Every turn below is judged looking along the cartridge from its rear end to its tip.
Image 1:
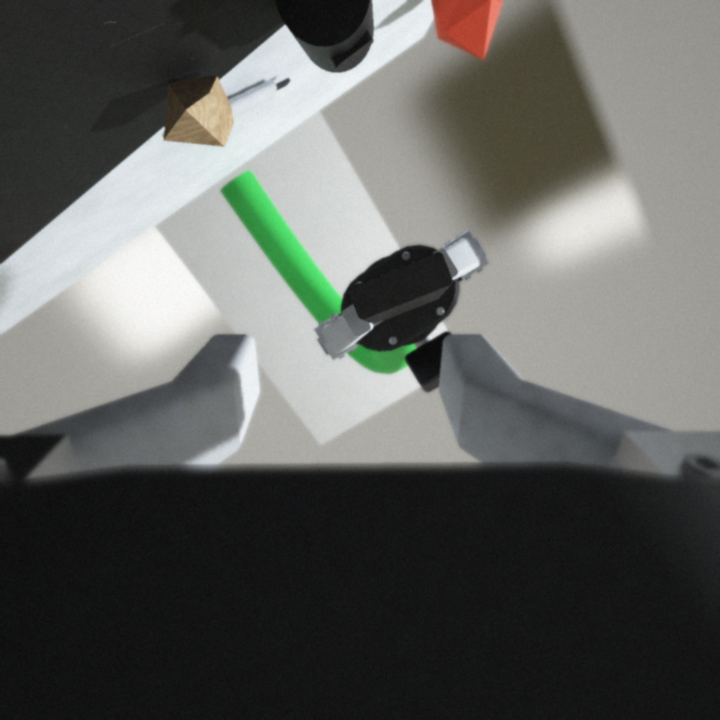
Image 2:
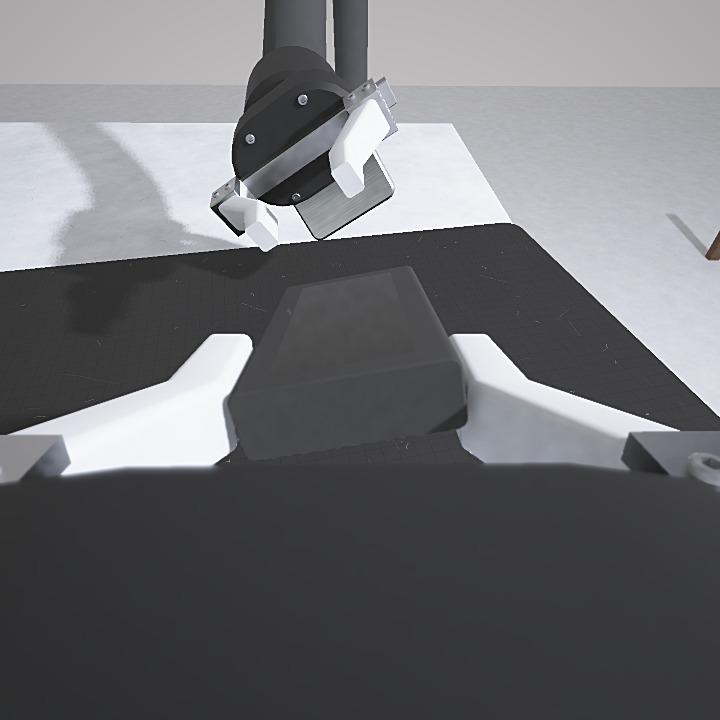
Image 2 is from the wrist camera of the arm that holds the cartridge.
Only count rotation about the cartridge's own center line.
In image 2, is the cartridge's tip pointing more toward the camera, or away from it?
Away
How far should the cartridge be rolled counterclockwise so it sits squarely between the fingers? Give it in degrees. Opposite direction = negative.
-11
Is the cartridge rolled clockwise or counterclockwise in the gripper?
Counterclockwise
